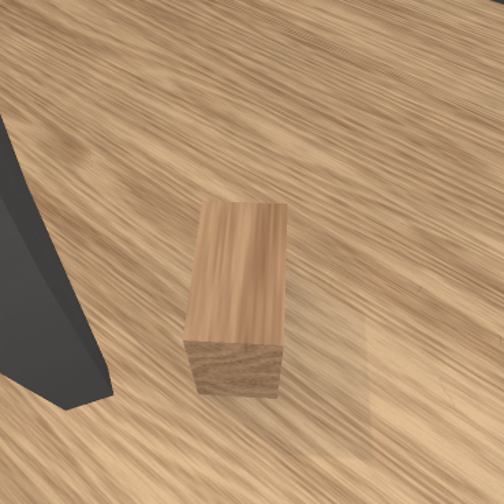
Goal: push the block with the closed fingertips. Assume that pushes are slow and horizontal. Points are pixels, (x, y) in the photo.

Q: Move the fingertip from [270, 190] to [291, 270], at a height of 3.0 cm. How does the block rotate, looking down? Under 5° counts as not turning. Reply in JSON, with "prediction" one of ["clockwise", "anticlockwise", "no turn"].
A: {"prediction": "clockwise"}
